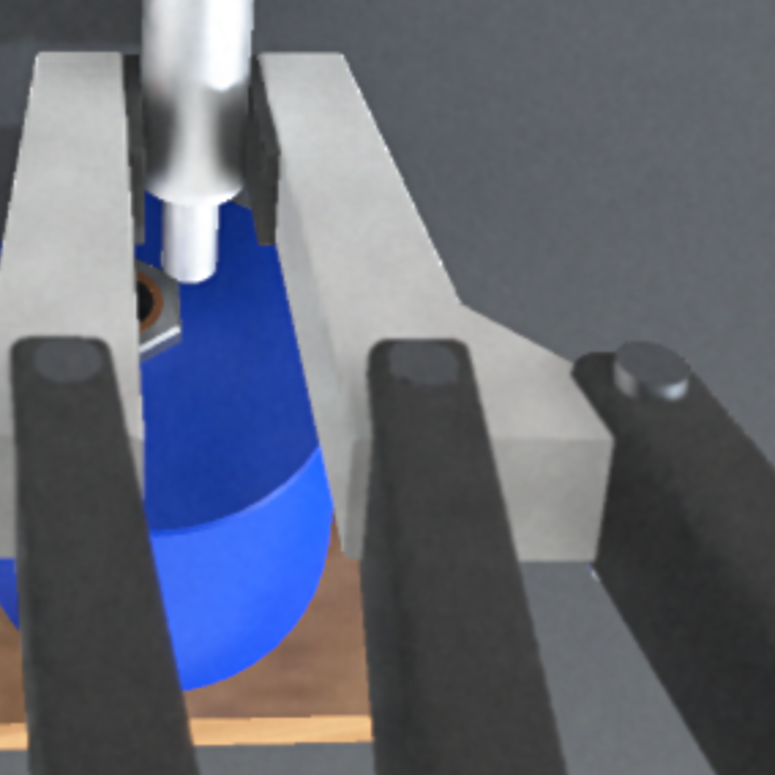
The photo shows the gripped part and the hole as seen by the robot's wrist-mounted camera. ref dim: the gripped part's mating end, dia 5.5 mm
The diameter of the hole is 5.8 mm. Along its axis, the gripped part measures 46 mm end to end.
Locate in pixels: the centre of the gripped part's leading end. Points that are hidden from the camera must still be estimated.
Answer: (188, 271)
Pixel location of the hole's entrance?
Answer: (124, 302)
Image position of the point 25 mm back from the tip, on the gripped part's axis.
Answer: (196, 47)
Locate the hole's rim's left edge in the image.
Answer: (96, 302)
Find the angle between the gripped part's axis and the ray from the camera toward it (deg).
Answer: 55°
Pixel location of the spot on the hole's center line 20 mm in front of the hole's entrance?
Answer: (119, 170)
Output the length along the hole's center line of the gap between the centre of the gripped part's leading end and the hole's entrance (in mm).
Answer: 2.5 mm
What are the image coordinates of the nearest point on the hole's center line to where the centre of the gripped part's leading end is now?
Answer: (124, 287)
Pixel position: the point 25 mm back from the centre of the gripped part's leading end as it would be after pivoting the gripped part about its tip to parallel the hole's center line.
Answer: (188, 98)
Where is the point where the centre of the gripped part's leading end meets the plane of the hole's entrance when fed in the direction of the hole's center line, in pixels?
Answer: (188, 286)
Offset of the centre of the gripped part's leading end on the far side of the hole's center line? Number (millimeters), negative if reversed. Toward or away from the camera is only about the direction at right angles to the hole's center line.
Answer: 1.8
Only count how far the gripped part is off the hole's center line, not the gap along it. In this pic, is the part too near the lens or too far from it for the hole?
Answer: Too far
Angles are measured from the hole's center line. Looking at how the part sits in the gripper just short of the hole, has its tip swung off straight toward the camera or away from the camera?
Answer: Its tip has swung 18° toward the camera.
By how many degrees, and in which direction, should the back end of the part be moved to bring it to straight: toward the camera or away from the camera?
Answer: 18°, toward the camera
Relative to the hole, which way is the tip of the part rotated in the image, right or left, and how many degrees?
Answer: Left, 2 degrees
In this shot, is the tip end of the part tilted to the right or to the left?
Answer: It's tilted to the left.
